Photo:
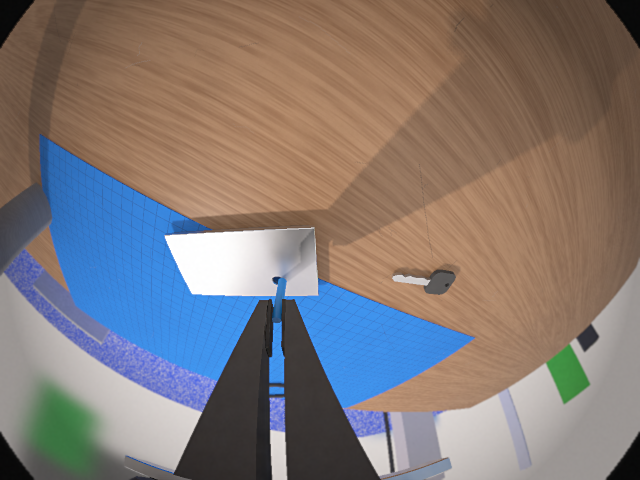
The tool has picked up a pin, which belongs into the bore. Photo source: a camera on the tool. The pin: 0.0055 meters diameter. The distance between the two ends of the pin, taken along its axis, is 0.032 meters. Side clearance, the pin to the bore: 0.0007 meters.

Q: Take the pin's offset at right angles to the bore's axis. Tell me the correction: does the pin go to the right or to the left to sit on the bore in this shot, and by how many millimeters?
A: To the left, 3 millimeters
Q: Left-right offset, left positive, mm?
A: -3 mm
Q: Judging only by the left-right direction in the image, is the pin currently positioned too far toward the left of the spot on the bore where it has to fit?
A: No
